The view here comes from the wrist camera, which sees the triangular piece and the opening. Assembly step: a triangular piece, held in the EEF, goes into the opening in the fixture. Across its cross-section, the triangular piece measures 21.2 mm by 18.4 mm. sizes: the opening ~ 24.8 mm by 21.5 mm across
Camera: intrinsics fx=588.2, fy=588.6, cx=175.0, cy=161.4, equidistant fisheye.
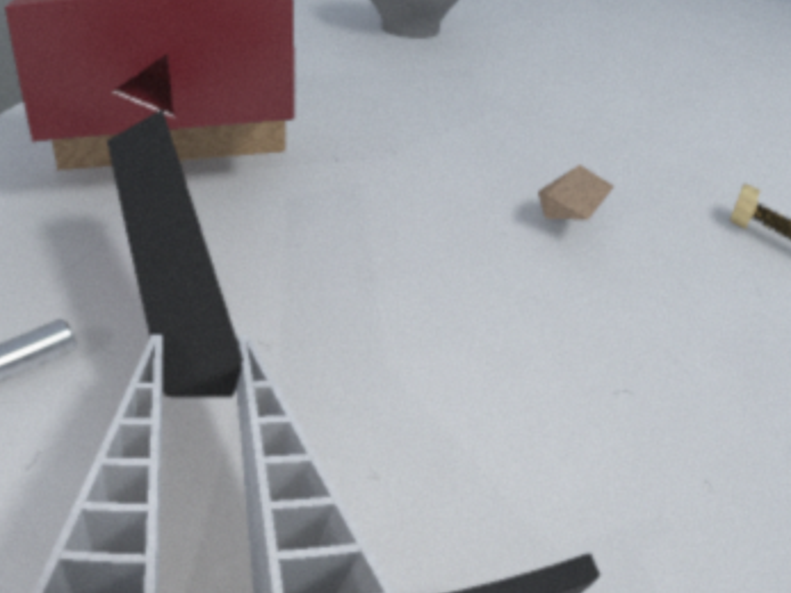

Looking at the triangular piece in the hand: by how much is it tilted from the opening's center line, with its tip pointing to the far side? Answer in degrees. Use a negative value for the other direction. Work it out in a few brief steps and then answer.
Tip at [143, 134]
50 mm back along its center line: [177, 256]
If it were straight, that would be at [134, 220]
The difference has a component of 40.0 px to the far side
At about 3.07 px/mm, that's 40.0 / 3.07 = 13.0 mm
Its rear end leans asin(13.0 / 50) = 15° that way, so its tip points to the near side
Answer: -15

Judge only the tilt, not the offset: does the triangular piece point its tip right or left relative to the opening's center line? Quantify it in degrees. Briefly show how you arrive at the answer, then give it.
Tip at [143, 134]
50 mm back along its center line: [177, 256]
If it were straight, that would be at [134, 220]
The difference has a component of 47.4 px right
At about 3.8 px/mm, that's 47.4 / 3.8 = 12.5 mm
Its rear end leans asin(12.5 / 50) = 14° that way, so its tip points left
Answer: Left, 14 degrees

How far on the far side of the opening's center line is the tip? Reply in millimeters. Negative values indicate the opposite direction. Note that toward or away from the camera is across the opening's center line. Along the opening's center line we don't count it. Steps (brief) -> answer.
Tip at [143, 134], opening at [151, 87]
Gap along the axis ≈ 31.8 mm
Pushed straight in, it lands at [147, 97]
Its miss has a component of 10.3 px to the far side
Scale that way ≈ 2.47 px/mm
Offset = 10.3 / 2.47 = 4.2 mm
Answer: 4.2

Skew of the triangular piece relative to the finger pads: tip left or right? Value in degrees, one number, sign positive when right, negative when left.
-13
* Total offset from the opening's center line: 4.4 mm
